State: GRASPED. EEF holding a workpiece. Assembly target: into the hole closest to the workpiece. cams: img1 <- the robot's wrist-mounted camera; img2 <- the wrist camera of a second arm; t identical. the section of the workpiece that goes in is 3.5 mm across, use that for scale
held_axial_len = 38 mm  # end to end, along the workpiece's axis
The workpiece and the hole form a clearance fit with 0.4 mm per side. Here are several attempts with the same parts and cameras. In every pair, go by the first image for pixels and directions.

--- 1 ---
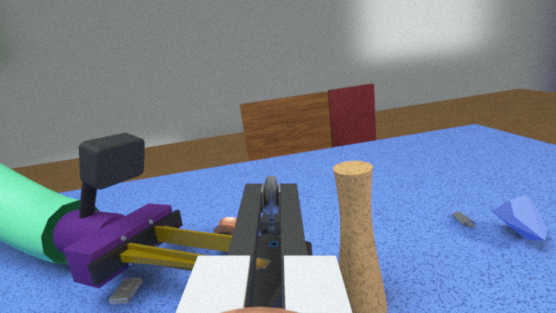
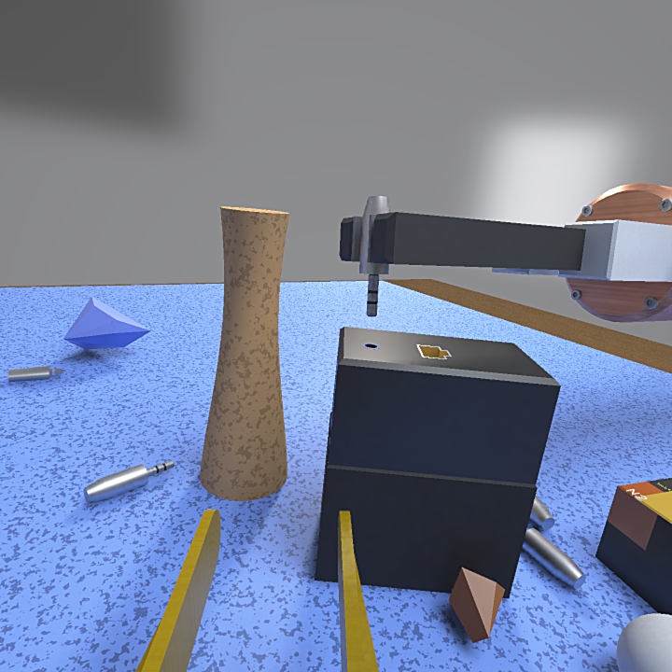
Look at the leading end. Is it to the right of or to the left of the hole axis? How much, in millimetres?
0.1 mm left

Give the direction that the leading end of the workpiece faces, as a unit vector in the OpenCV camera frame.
[0.00, 0.95, 0.31]

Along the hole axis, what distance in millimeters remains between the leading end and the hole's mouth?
10.4 mm

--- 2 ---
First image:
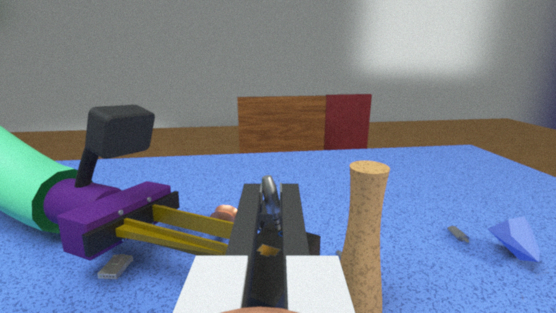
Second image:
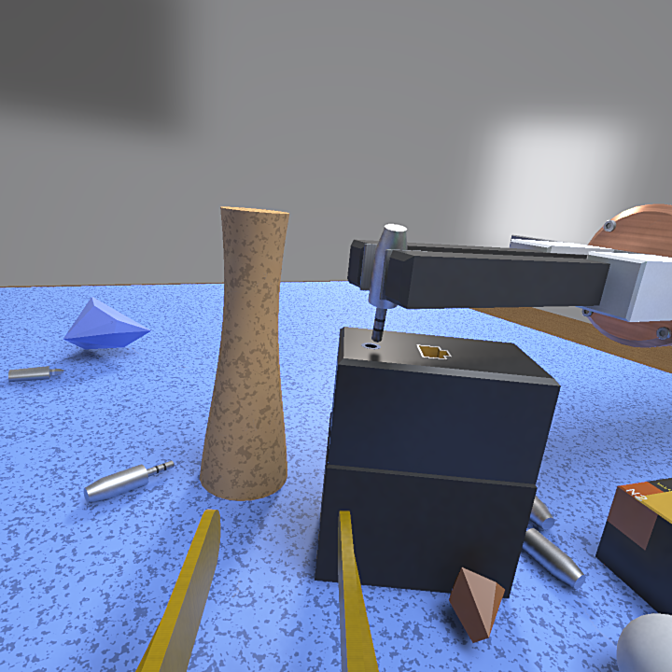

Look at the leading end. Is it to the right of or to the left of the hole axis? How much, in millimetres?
3.0 mm left

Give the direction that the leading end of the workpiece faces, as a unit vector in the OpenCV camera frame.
[0.20, 0.95, 0.23]

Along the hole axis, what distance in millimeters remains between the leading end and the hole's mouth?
3.0 mm

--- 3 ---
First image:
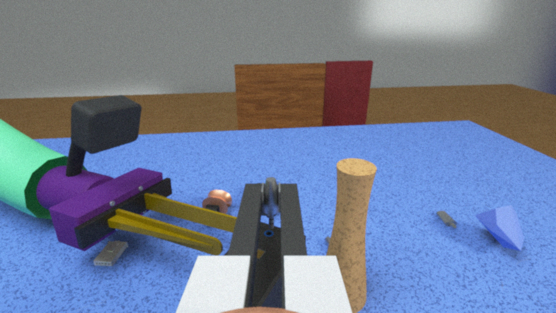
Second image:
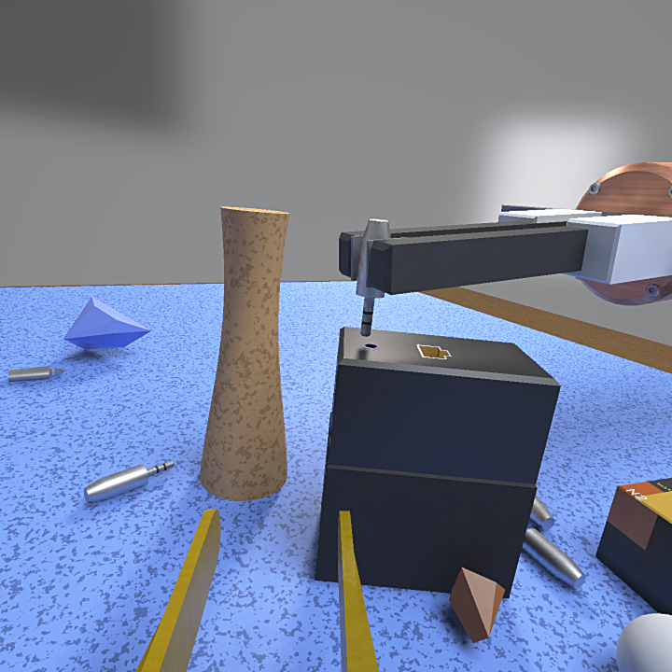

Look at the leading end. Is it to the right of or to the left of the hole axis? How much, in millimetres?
1.9 mm right

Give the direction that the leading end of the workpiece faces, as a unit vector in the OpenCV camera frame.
[0.00, 0.91, 0.42]

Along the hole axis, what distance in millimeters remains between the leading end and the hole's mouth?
3.2 mm

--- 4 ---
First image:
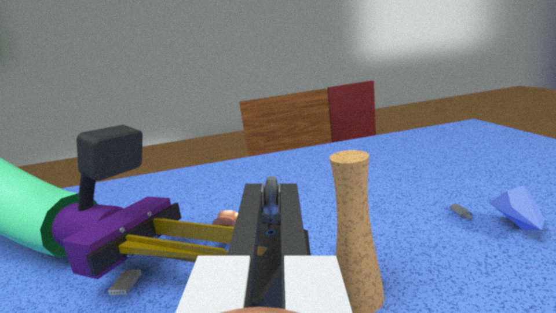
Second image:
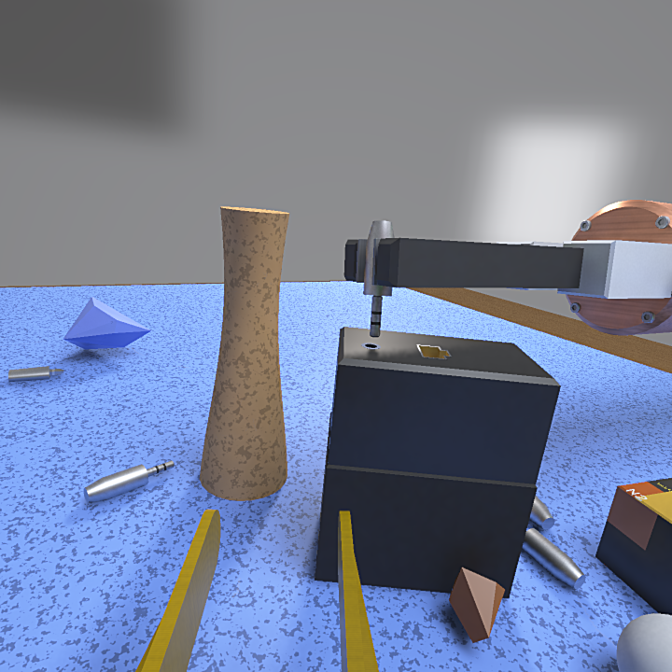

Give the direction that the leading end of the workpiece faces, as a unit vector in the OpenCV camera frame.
[-0.04, 0.94, 0.35]

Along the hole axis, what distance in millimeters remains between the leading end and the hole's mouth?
3.2 mm
